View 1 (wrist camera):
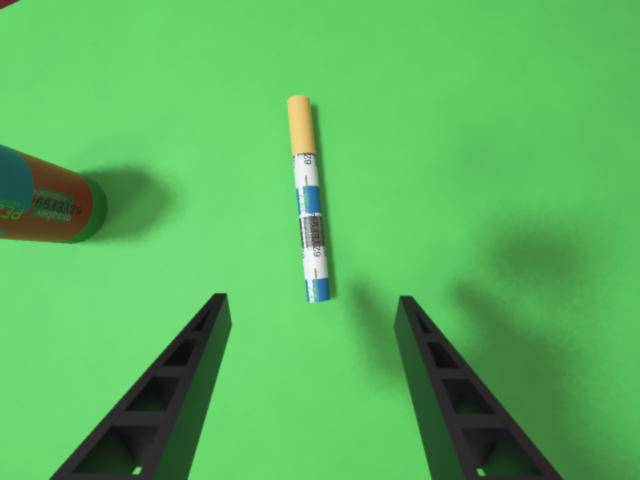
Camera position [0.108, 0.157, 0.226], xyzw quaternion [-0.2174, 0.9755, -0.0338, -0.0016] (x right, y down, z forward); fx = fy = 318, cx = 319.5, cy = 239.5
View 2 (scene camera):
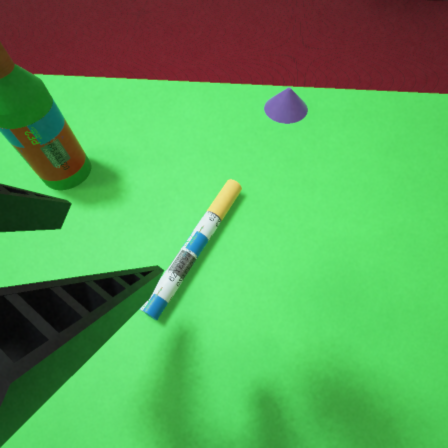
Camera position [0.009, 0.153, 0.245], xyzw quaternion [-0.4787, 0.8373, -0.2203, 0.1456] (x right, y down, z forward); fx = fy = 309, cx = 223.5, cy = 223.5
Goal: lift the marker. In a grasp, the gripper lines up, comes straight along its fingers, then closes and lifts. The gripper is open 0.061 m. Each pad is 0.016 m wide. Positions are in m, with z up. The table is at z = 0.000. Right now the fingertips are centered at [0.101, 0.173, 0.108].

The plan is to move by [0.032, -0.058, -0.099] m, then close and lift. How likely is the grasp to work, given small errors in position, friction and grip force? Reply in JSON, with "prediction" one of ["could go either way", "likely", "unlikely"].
{"prediction": "likely"}

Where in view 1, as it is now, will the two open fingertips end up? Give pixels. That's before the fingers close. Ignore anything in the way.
[263, 190] and [351, 192]

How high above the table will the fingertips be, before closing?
0.009 m

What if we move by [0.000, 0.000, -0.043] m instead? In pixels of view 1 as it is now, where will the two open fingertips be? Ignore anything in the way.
[252, 296] and [374, 298]
